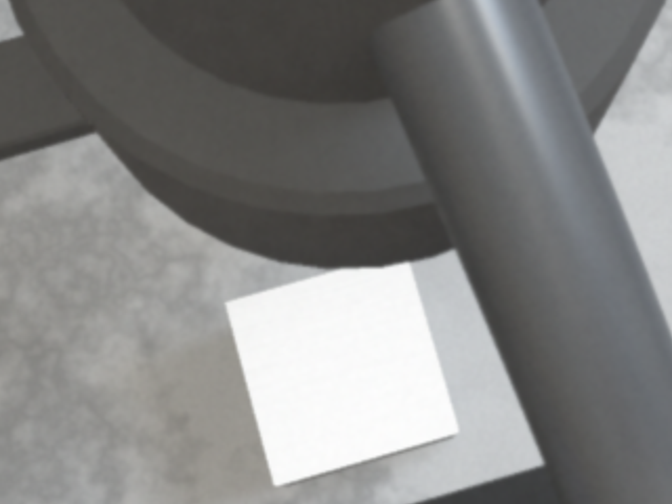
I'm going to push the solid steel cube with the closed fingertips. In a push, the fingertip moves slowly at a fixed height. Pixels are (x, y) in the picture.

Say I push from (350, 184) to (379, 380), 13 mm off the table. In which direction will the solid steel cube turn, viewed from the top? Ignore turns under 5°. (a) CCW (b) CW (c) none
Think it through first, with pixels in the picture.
In the picture, it goes mostly down.
The center of mass is at (344, 374).
The push's line passes right of the center of mass.
Pushing down, right of the center of mass, turns it clockwise.
Answer: b
